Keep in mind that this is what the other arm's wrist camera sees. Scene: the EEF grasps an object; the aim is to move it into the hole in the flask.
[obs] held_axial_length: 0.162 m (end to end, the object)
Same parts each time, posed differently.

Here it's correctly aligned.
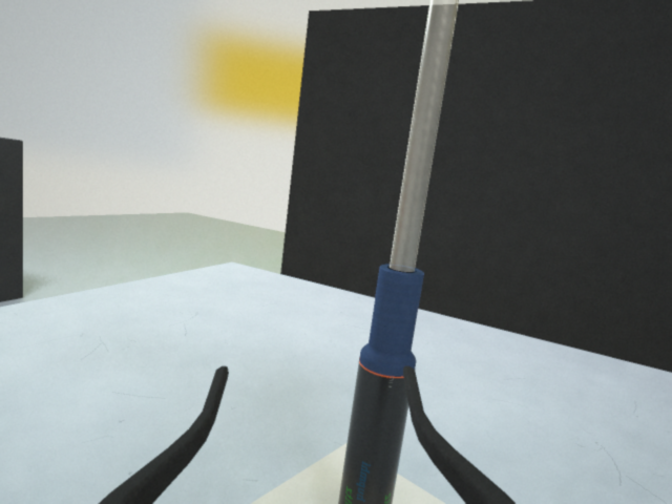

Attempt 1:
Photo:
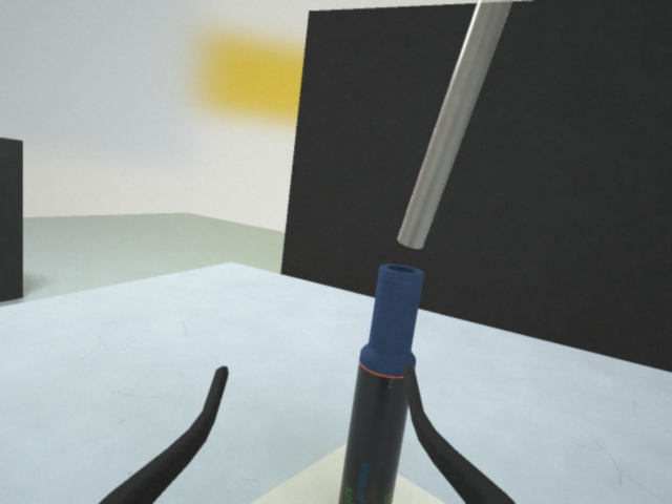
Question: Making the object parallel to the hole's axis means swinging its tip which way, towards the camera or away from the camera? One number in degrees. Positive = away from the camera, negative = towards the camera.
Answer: -12

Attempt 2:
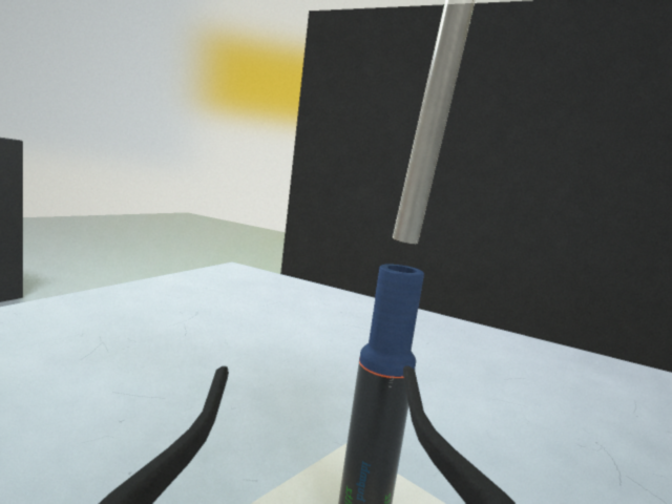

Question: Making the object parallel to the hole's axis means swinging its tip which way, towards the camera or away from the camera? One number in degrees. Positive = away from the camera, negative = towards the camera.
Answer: -1

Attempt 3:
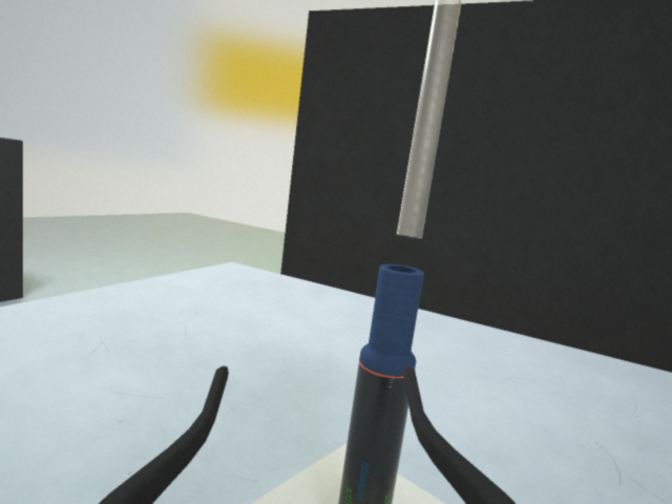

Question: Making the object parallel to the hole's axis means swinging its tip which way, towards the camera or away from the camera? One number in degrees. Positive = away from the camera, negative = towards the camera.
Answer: 9

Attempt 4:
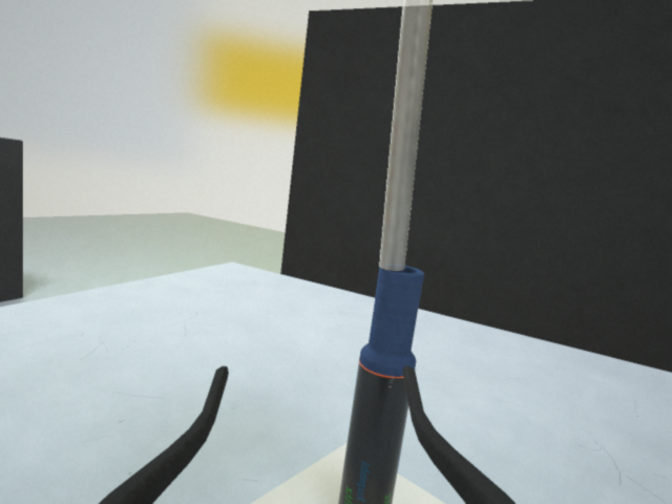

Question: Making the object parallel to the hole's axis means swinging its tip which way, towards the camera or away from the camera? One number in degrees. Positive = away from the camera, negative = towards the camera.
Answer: -4

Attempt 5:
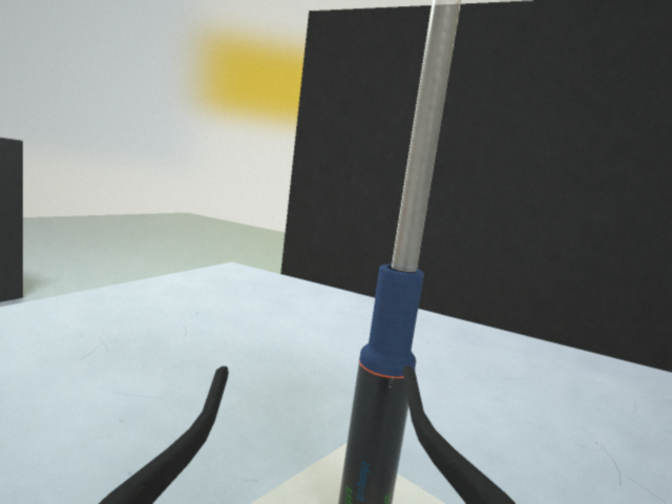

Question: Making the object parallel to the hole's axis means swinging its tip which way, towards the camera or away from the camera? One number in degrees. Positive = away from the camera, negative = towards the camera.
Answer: 0

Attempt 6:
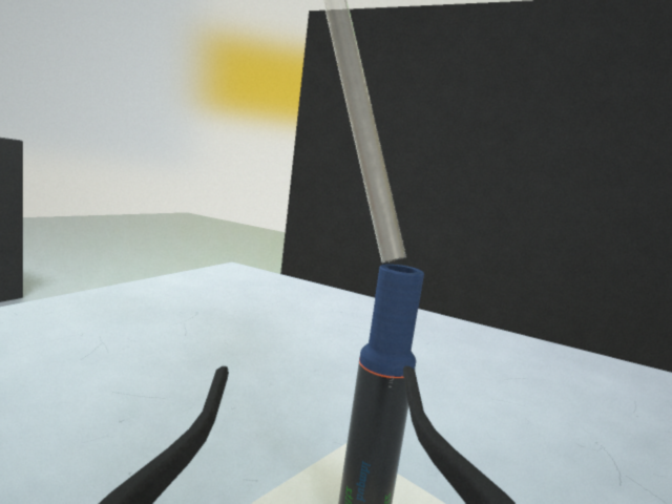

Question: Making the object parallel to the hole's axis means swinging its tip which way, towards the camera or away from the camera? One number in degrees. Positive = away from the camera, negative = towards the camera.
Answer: 14

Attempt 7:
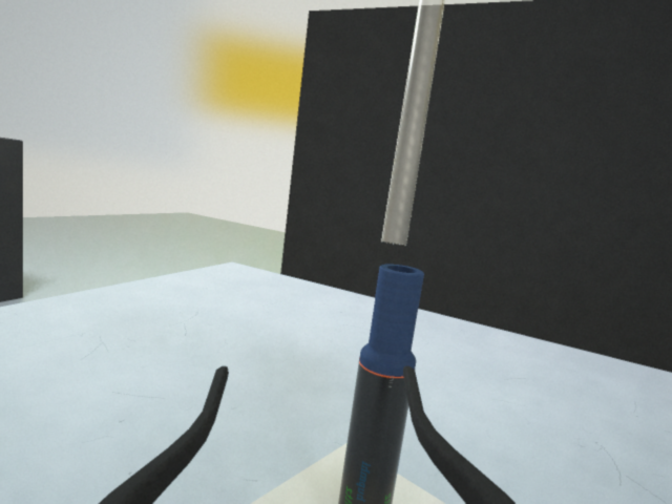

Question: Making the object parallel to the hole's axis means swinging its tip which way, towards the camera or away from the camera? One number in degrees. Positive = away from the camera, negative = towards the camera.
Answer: 11
